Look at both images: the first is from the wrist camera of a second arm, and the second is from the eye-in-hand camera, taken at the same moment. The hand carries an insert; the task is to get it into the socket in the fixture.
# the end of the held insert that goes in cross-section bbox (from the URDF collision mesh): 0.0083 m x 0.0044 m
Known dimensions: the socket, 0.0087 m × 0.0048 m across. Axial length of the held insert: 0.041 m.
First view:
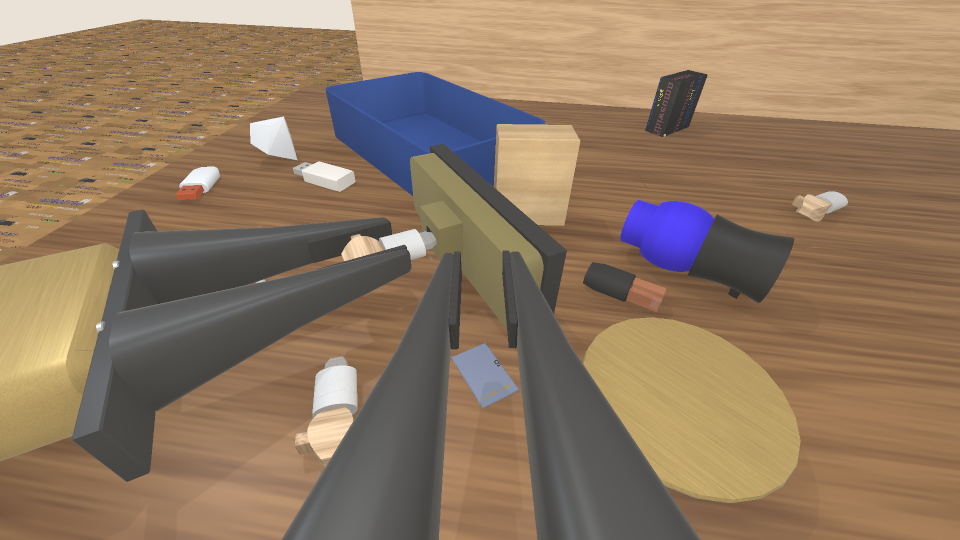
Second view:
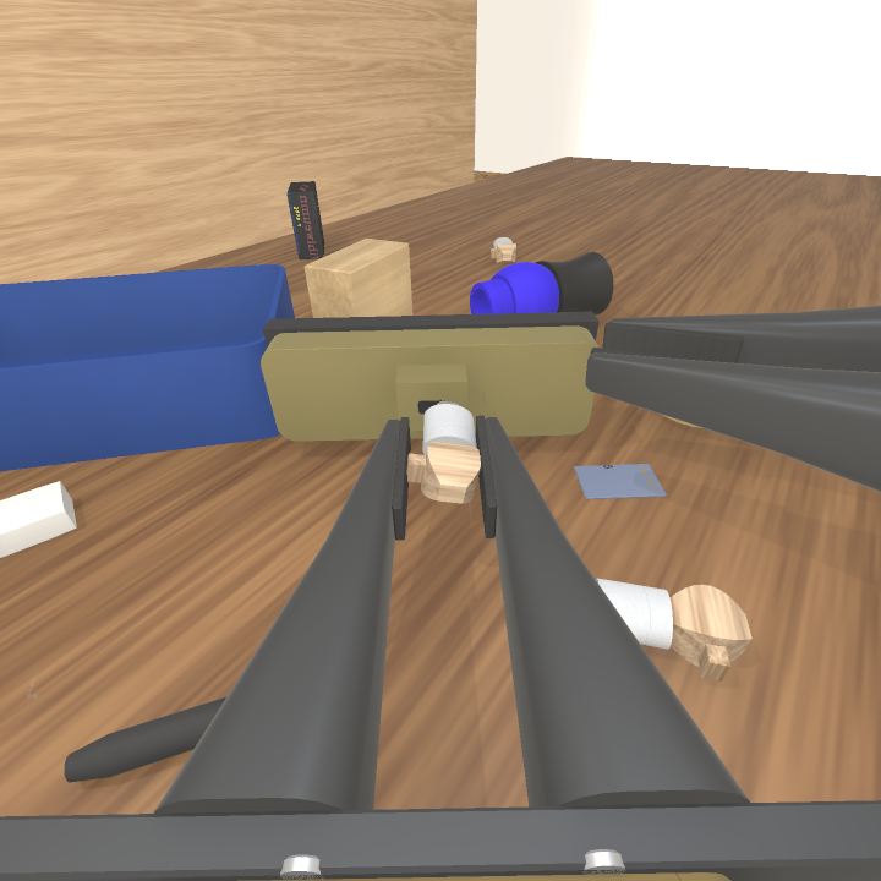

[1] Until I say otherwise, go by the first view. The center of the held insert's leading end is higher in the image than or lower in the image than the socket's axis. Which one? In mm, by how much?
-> lower, 2.6 mm

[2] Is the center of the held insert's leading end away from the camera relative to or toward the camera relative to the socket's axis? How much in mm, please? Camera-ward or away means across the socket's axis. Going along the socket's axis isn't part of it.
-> toward, 4.5 mm

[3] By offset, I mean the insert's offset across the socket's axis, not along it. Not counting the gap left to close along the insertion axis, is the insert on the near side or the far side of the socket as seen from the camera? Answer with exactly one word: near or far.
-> near

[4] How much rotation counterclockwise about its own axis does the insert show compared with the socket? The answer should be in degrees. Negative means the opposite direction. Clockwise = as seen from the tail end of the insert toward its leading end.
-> -10

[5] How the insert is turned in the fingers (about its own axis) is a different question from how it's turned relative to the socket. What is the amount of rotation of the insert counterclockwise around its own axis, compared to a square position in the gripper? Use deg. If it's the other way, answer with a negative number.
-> -10
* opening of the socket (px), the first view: (430, 233)
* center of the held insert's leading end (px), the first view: (434, 238)
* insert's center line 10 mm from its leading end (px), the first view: (413, 243)
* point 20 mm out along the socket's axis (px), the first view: (389, 244)
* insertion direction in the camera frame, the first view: [0.88, -0.29, 0.38]
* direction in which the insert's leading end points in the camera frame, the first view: [0.88, -0.29, 0.38]
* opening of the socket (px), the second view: (432, 407)
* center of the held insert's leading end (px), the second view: (448, 405)
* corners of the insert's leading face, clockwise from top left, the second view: (440, 400), (457, 403), (455, 410), (439, 408)
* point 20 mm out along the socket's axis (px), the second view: (432, 445)
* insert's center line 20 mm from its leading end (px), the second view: (449, 443)
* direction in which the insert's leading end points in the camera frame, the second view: [-0.01, -0.59, 0.80]
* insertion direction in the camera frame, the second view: [-0.01, -0.59, 0.80]
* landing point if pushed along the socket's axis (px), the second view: (448, 405)
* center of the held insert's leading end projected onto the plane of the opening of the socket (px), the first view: (434, 238)
